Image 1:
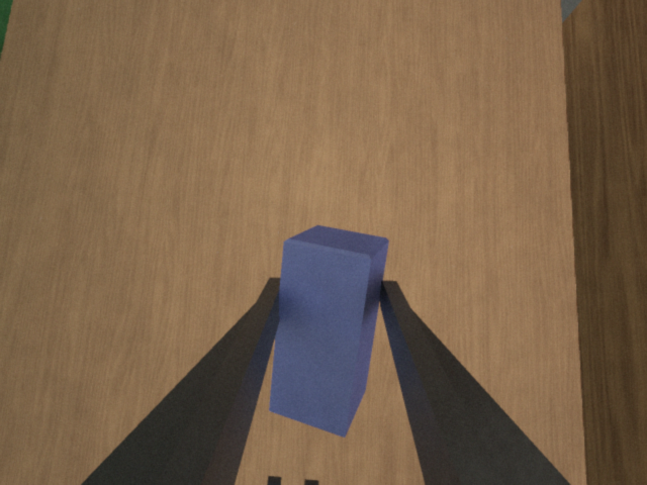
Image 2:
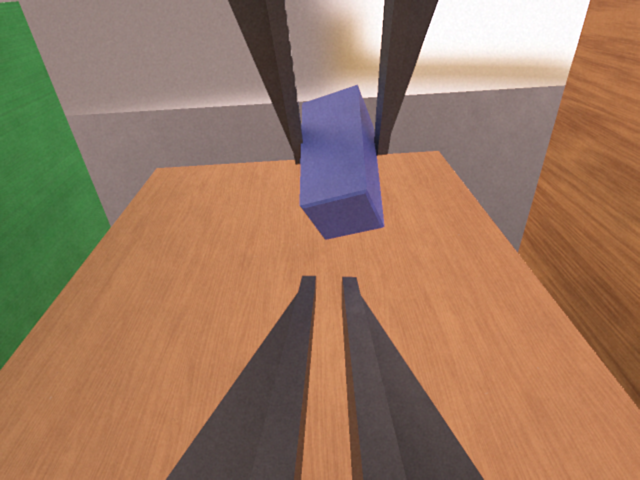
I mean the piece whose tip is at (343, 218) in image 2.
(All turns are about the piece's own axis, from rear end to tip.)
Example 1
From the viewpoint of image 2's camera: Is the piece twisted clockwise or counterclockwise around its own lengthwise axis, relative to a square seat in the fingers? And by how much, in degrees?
18 degrees counterclockwise
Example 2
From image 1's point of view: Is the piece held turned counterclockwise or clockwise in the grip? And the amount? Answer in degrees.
18 degrees clockwise
